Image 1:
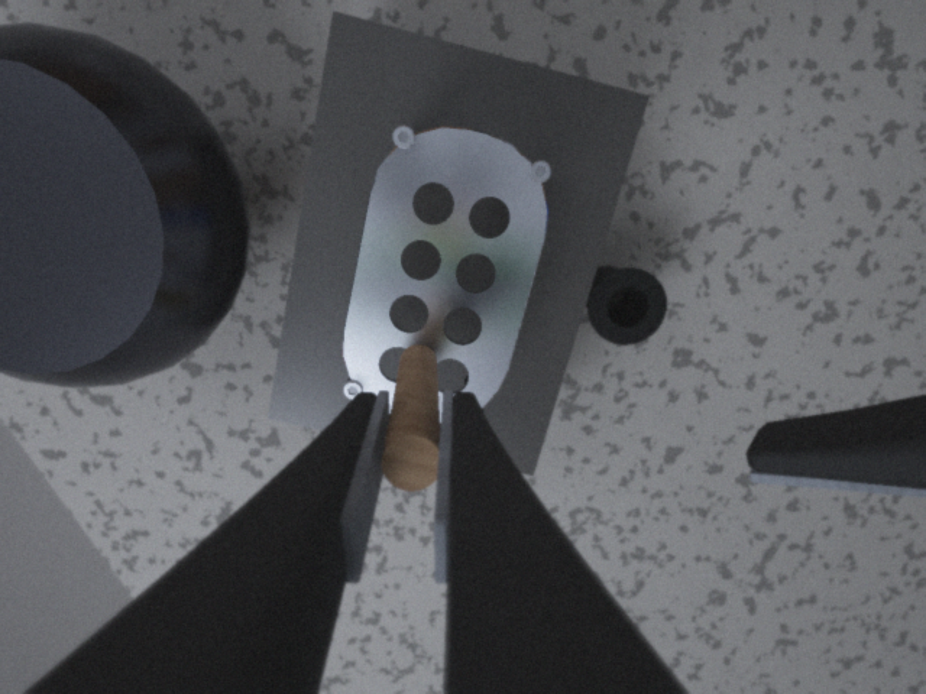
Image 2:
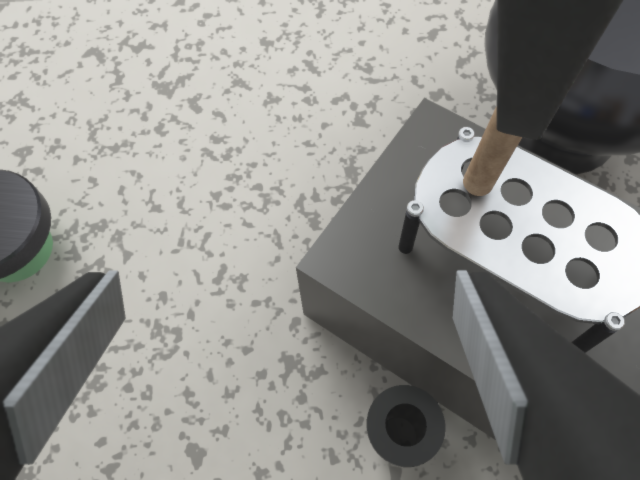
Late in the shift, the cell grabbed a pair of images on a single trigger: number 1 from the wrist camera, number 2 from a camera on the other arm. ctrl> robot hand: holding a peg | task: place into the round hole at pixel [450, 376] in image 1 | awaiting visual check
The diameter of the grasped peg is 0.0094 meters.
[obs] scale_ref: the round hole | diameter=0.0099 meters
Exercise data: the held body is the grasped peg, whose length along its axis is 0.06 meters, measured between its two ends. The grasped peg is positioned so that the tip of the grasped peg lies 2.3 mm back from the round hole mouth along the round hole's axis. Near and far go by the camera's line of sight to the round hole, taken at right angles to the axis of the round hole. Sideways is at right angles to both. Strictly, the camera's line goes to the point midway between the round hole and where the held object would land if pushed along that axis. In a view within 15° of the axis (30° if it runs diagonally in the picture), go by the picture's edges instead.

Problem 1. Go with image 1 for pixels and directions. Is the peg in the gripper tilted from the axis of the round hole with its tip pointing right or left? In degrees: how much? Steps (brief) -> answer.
Tip at (418, 362)
50 mm back along its center line: (413, 438)
If it were straight, that would be at (399, 449)
The difference has a component of 12.7 px right
At about 5.83 px/mm, that's 12.7 / 5.83 = 2.2 mm
Its tail end leans asin(2.2 / 50) = 3° that way, so its tip points left
So: left, 3°
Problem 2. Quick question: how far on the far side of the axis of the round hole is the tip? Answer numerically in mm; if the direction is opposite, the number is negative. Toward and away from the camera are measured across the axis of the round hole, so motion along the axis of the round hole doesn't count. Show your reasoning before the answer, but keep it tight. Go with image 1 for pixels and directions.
Image 1: tip at (418, 362), round hole at (450, 376)
Image 2: tip at (478, 182), round hole at (455, 202)
Let g be the gap along the axis, d the offset away from image 1's camera, and s the offset to the right in image 1
s ≈ -8.5 mm
In image 1 it looks -3.3 mm out along the axis: 0.32 g + 0.94 d + 0.08 s = -3.3
In image 2 it looks 8.2 mm out along the axis: 0.51 g + 0.08 d - 0.86 s = 8.2
Solving: g = 2.3 mm, d = -3.6 mm
So: -3.6
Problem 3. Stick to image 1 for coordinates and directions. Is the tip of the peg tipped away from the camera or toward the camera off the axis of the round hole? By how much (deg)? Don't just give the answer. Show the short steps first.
If it were straight, the peg would be seen about 18° from end-on
It's seen about 15° from end-on
Its tail end leans 18 - 15 = 3° toward the camera, so its tip points away from the camera
So: away, 3°
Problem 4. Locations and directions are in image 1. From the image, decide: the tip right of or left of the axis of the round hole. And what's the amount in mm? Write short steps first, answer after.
Tip at (418, 362), round hole at (450, 376)
Gap along the axis ≈ 2.3 mm
Pushed straight in, it lands at (418, 359)
Its miss has a component of 33.0 px left
Scale that way ≈ 3.87 px/mm
Offset = 33.0 / 3.87 = 8.5 mm
So: left, 8.5 mm
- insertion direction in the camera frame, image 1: [-0.01, -0.28, 0.96]
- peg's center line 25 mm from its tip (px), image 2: (500, 139)
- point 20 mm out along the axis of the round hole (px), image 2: (468, 167)
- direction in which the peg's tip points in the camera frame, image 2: [-0.02, 0.39, 0.92]
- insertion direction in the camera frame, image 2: [0.00, 0.44, 0.90]
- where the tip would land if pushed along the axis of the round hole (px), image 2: (476, 186)
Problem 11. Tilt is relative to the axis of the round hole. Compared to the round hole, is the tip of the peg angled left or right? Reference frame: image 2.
Left.
